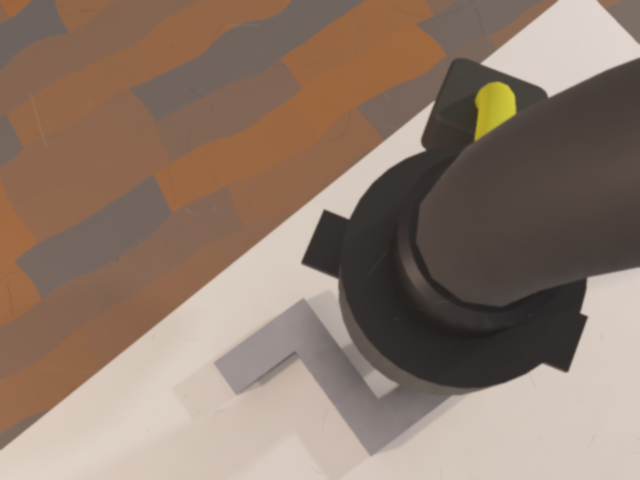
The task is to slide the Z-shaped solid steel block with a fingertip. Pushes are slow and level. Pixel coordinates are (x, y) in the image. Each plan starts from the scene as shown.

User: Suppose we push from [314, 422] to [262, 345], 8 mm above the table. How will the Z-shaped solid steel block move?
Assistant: It slides, and turns clockwise by about 10° (seen from above).

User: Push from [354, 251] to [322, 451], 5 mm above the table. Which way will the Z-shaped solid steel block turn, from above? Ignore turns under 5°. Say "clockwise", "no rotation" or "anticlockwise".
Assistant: anticlockwise

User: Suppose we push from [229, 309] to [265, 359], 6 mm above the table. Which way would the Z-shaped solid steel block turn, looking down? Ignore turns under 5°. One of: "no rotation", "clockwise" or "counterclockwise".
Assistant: counterclockwise

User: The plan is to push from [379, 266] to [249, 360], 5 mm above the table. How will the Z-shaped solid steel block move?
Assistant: It slides, and turns counterclockwise by about 40° (seen from above).

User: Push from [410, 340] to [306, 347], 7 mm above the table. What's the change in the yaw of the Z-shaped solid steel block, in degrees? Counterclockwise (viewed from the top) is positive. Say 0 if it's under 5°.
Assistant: 17

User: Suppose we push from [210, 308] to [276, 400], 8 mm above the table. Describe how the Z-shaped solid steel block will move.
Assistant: It slides, and turns counterclockwise by about 25° (seen from above).

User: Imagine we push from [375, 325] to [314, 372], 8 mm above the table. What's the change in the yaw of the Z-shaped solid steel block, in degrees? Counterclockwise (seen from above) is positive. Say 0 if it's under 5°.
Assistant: 23
